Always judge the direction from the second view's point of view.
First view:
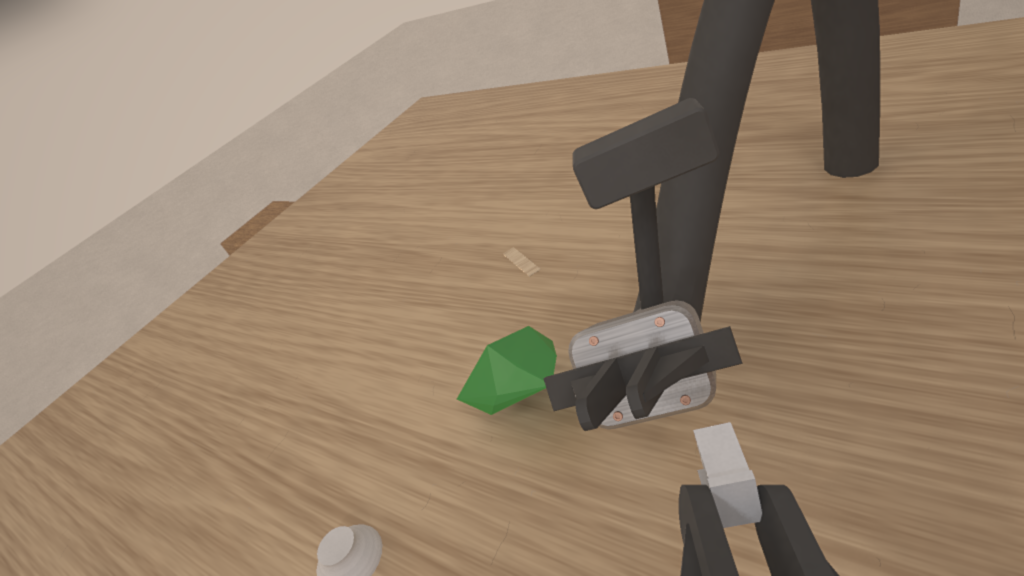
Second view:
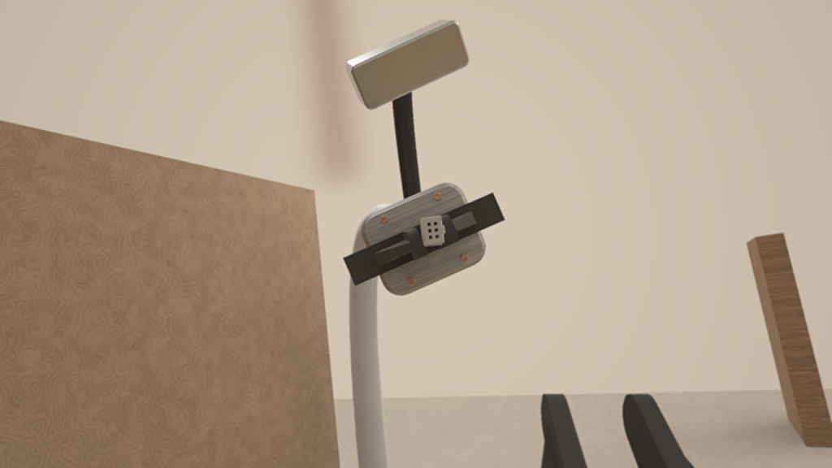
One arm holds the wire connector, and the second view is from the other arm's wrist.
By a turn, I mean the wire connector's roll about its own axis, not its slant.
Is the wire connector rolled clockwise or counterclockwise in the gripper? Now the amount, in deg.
Clockwise, 17°
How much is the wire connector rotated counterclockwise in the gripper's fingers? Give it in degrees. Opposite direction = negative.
-17
